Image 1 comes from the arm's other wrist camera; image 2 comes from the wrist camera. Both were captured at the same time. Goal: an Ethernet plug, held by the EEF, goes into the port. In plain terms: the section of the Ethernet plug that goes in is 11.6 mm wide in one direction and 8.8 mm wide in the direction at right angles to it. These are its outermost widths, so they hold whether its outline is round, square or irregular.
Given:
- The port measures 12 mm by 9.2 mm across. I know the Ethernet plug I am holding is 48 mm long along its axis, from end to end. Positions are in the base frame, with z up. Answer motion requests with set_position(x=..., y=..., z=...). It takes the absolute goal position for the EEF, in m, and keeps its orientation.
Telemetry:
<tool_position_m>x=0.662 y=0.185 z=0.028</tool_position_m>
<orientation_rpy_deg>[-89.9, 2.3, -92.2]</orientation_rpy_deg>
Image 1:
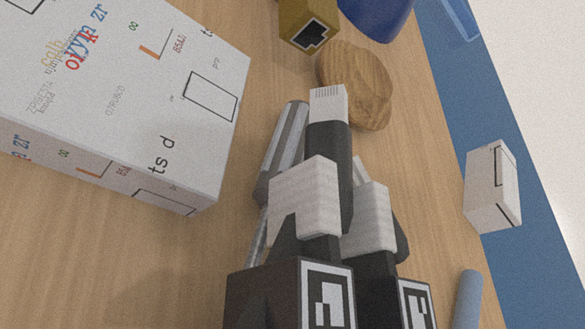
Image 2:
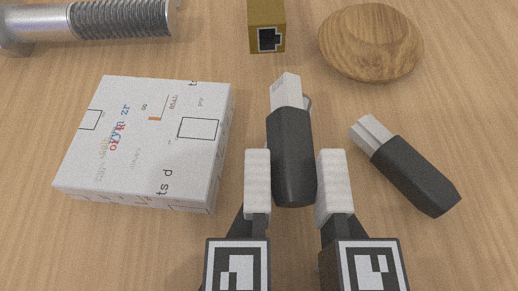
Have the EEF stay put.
set_position(x=0.662, y=0.185, z=0.028)
